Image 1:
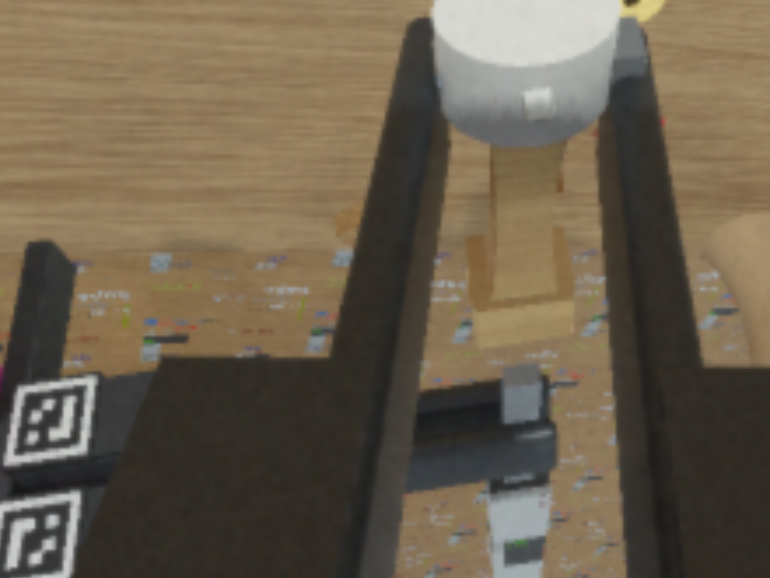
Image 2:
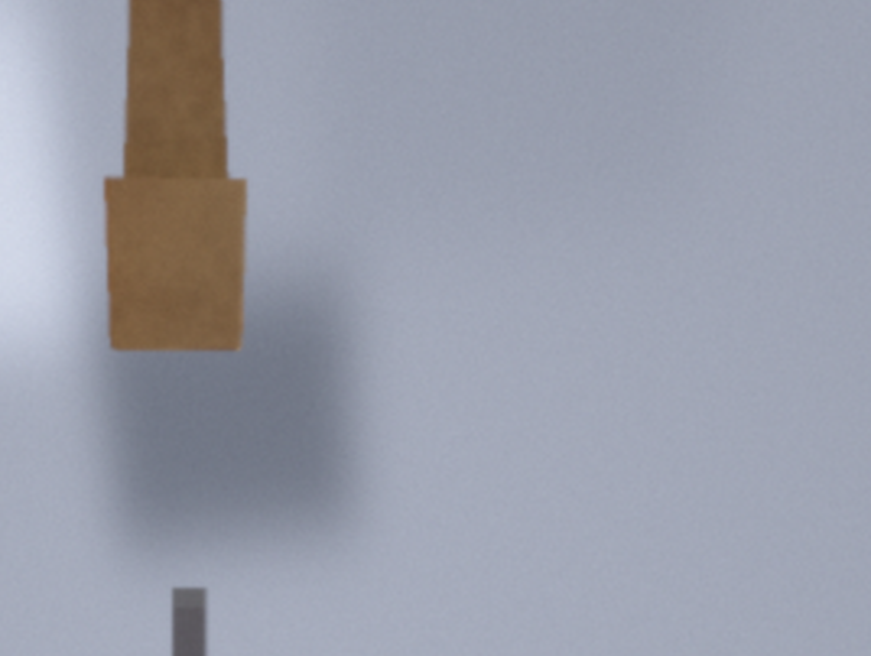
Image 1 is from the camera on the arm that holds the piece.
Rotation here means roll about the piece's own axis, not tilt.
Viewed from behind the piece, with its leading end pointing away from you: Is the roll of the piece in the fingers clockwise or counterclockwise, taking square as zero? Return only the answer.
Counterclockwise
